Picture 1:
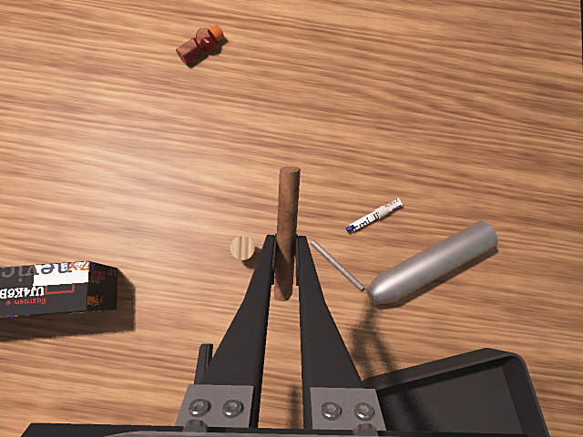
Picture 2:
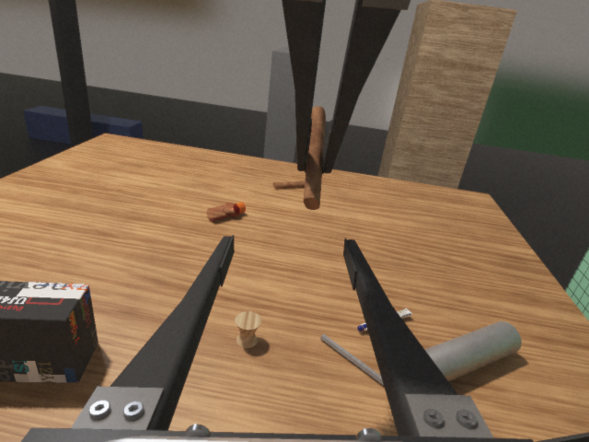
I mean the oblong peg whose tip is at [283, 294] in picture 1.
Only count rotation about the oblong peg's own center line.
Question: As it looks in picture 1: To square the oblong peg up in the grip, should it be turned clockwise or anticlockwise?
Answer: anticlockwise
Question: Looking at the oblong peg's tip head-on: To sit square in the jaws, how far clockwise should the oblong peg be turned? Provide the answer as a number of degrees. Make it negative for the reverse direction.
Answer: 16
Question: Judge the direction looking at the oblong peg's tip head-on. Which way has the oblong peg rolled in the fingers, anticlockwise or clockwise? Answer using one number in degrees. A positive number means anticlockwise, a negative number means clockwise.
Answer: 16
